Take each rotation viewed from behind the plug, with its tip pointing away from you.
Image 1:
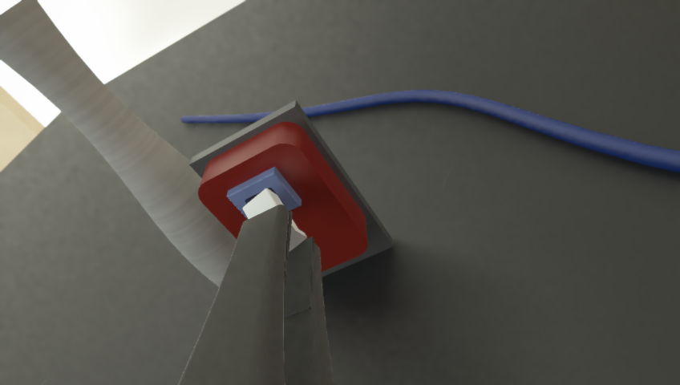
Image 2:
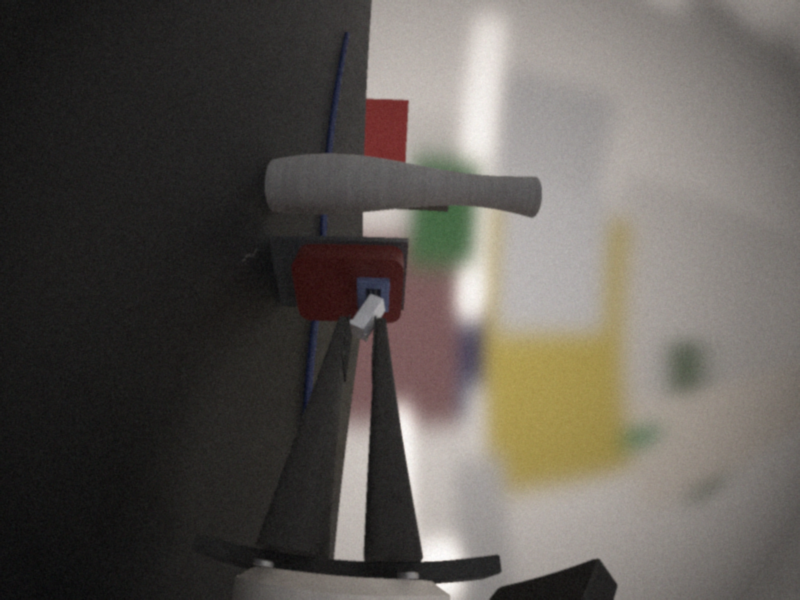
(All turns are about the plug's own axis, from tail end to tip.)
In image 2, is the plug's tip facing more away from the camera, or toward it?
away

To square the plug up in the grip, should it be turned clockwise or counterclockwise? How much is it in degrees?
clockwise, 6.6°

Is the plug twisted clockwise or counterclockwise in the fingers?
counterclockwise
